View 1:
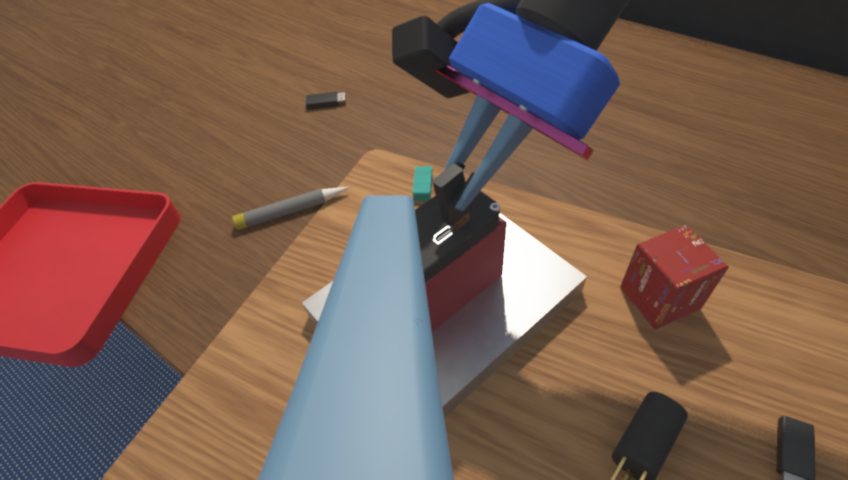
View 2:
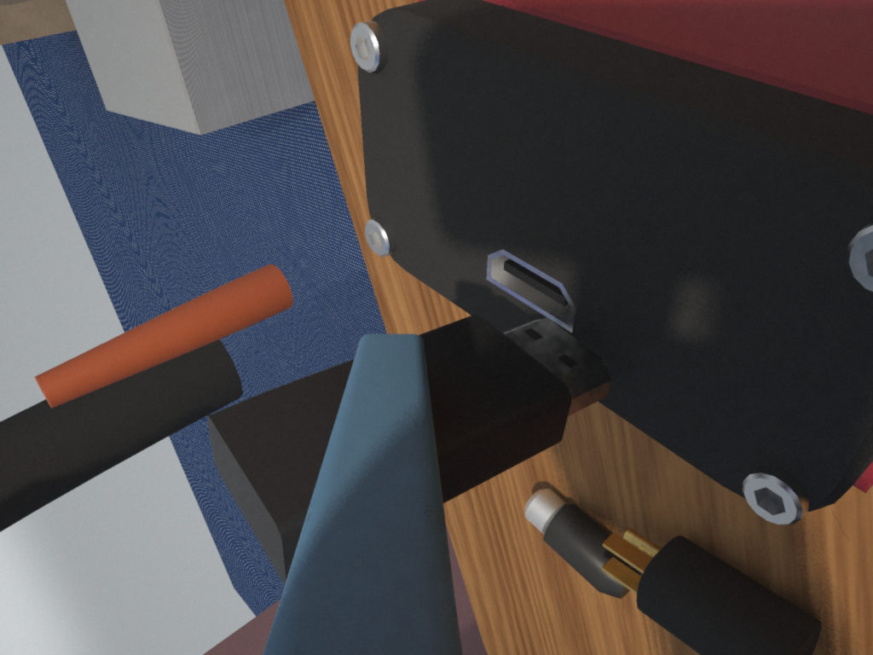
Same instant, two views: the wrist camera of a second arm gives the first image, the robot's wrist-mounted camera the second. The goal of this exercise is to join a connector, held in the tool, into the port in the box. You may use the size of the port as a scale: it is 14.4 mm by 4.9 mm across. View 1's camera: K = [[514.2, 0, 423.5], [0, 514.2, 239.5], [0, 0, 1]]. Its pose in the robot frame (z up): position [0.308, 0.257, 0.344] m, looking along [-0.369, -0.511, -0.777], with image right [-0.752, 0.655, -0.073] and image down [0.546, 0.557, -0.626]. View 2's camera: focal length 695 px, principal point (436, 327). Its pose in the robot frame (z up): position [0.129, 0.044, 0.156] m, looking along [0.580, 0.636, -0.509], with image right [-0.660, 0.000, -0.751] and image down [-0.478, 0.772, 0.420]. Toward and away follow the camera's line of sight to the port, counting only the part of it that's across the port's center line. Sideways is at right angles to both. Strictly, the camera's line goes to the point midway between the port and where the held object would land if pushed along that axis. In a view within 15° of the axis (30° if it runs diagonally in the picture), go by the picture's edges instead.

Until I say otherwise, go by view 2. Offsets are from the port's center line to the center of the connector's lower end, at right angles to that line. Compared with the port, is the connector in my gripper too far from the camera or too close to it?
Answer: It's too close to the camera.

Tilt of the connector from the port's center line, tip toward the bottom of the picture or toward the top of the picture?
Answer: down

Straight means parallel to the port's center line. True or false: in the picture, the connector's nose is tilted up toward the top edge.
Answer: False

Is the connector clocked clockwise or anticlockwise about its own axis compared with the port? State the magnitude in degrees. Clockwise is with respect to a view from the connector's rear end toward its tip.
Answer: 0.0°
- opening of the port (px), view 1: (444, 234)
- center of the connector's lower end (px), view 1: (459, 224)
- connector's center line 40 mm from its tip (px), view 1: (448, 179)
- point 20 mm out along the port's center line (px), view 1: (442, 212)
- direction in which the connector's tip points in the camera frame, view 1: [0.21, 0.61, 0.76]
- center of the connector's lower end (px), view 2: (571, 350)
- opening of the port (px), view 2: (529, 285)
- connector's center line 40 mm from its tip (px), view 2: (280, 479)
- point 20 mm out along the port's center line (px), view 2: (415, 350)
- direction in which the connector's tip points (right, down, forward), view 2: [0.81, -0.30, 0.50]
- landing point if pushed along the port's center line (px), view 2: (586, 340)
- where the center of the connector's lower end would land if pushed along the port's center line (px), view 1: (459, 227)
